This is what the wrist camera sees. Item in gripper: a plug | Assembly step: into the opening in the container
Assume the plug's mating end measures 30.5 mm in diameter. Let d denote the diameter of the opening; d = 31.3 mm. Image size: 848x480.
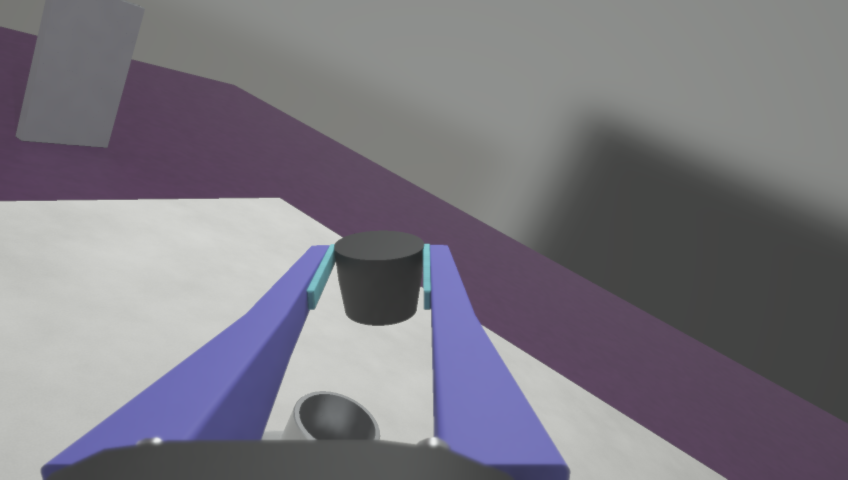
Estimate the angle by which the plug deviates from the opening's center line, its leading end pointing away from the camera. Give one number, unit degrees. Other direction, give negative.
5
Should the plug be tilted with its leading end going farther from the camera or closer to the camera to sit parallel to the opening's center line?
closer
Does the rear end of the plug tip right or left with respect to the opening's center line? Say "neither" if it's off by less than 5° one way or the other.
left
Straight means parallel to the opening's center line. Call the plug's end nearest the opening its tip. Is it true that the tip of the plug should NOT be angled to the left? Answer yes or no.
no
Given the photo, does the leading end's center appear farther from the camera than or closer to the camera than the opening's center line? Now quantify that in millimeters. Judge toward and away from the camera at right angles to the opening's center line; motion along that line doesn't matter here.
farther, 5.7 mm
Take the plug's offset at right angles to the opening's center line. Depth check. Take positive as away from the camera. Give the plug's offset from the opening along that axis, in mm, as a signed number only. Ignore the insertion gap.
+5.7
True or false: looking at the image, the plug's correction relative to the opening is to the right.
True
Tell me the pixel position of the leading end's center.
(381,309)
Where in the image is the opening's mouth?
(338,420)
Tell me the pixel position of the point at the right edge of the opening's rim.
(374,437)
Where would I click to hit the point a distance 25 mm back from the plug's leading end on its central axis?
(379,245)
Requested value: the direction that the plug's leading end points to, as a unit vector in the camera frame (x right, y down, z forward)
[0.00, 0.95, 0.32]
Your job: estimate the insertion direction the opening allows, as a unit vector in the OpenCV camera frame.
[-0.41, 0.87, 0.26]
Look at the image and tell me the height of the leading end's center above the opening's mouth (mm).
47.6 mm
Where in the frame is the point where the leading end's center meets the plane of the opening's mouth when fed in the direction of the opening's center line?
(334,409)
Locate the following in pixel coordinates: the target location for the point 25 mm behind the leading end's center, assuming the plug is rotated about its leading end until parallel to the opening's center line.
(407,251)
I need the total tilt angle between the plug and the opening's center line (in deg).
24°
